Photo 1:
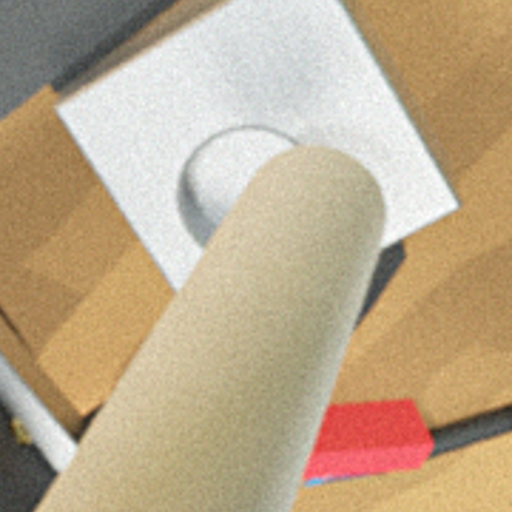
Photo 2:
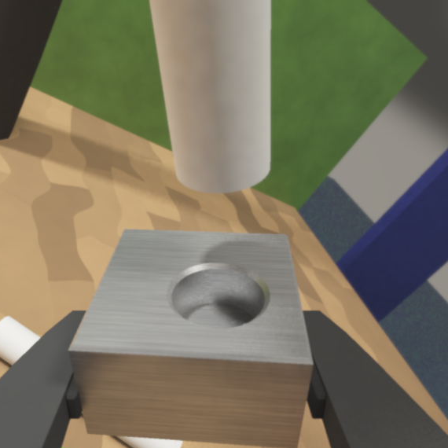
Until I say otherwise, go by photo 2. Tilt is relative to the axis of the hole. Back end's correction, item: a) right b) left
a

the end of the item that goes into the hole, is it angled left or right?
right

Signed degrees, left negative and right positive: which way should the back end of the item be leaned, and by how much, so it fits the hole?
+5°

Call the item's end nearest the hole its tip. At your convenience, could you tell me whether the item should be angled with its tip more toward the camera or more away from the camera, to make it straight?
Toward

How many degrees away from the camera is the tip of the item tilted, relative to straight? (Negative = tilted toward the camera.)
7°

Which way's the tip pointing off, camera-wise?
Away from the camera.

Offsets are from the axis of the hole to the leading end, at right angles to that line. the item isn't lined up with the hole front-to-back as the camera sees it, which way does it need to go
forward, toward the camera

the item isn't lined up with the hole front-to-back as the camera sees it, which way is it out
back, away from the camera
